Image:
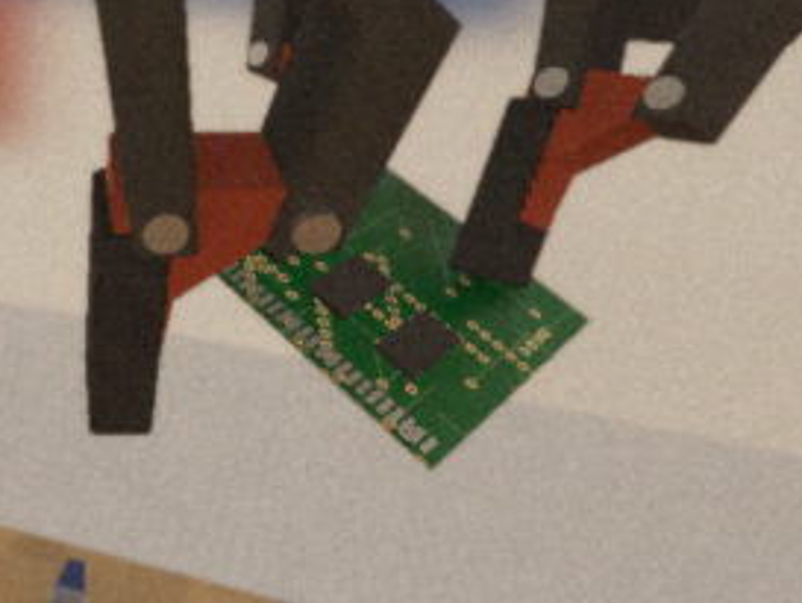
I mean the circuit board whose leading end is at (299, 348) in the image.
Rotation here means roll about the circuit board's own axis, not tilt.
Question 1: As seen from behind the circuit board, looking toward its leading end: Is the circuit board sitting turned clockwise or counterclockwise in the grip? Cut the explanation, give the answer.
counterclockwise
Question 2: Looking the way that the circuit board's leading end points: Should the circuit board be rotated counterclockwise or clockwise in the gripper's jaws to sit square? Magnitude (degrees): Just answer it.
clockwise, 27.9°
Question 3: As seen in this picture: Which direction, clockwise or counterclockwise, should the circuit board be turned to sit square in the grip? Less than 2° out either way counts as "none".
counterclockwise
